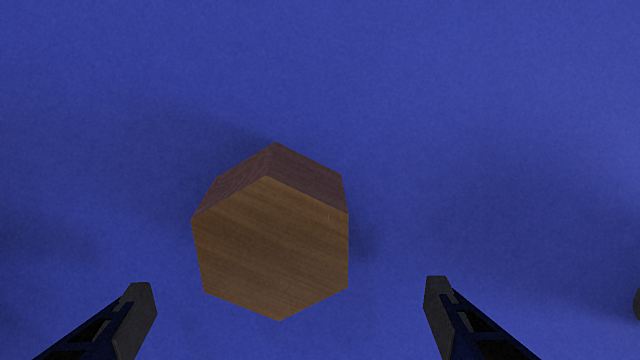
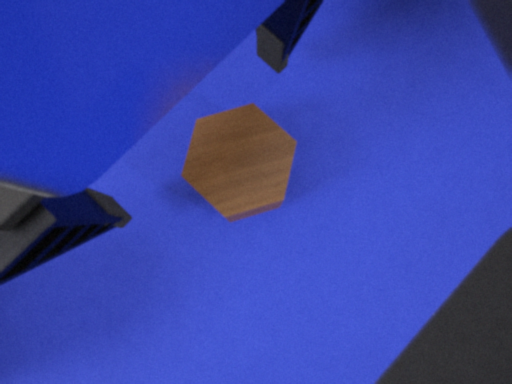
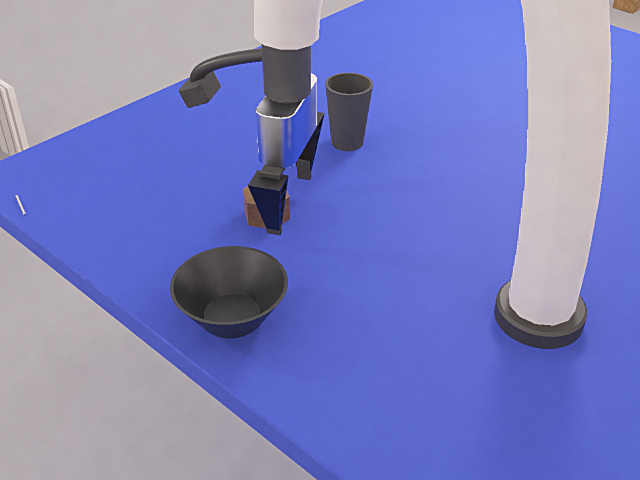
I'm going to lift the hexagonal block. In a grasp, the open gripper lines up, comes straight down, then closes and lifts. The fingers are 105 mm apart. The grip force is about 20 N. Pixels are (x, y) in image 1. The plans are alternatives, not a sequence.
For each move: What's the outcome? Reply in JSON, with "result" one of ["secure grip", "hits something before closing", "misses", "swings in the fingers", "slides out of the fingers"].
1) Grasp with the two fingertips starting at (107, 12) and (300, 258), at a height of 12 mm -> {"result": "hits something before closing"}
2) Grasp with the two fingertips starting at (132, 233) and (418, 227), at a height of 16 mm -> {"result": "secure grip"}
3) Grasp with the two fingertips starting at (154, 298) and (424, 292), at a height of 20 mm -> {"result": "slides out of the fingers"}
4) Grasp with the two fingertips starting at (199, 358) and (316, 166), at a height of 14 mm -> {"result": "secure grip"}
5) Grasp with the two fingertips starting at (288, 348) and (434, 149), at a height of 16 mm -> {"result": "slides out of the fingers"}
